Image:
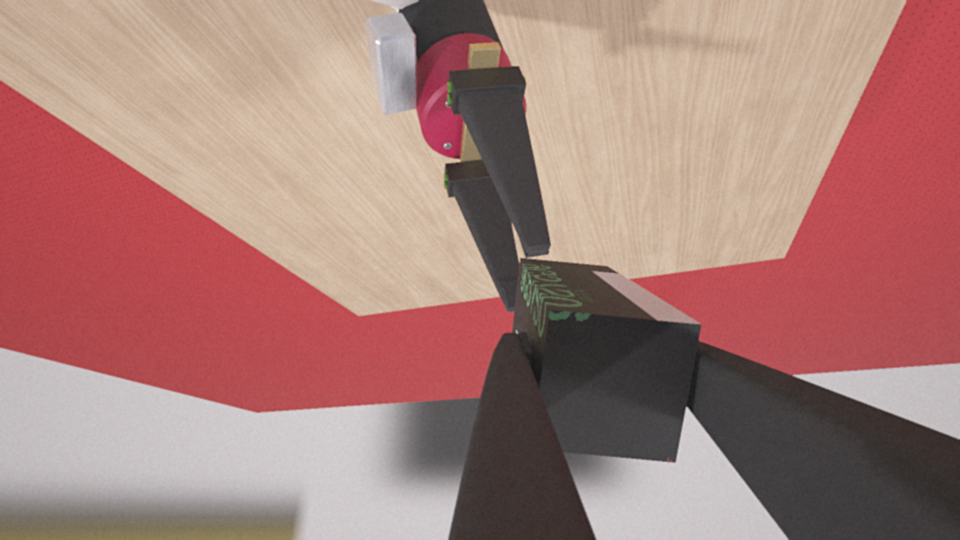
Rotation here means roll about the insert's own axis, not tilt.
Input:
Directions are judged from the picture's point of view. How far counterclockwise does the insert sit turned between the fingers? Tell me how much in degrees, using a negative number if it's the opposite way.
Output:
-6
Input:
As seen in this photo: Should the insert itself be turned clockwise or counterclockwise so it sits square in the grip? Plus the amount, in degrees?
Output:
6° counterclockwise
